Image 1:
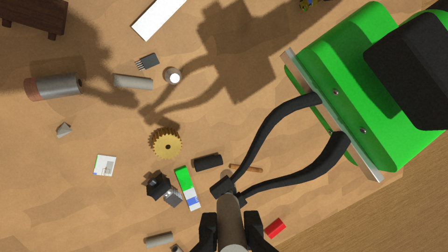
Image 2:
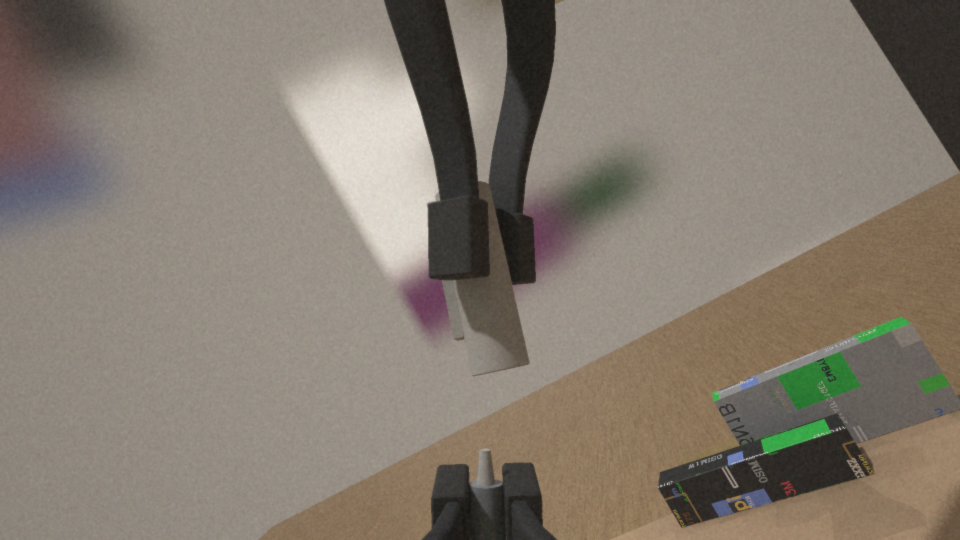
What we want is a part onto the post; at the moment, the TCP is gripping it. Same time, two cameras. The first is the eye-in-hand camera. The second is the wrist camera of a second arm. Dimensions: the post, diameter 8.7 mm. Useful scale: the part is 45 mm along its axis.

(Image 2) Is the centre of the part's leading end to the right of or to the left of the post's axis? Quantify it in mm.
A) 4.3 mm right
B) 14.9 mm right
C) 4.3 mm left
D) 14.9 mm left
A
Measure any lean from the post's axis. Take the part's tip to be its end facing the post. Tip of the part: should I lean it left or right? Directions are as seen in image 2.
Left.
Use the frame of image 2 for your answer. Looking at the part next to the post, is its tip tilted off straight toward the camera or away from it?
Its tip is tilted off toward the camera.
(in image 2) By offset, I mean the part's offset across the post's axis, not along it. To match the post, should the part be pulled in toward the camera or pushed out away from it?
Pushed out
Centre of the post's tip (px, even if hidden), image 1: (228, 201)
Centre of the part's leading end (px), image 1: (227, 203)
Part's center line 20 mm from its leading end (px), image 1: (229, 223)
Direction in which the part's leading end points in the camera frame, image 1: [-0.04, -0.22, 0.98]
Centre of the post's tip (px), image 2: (485, 449)
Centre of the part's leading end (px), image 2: (500, 370)
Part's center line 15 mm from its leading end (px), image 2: (487, 308)
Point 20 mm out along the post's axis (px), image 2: (482, 364)
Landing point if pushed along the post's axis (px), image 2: (503, 451)
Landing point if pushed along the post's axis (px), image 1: (227, 194)
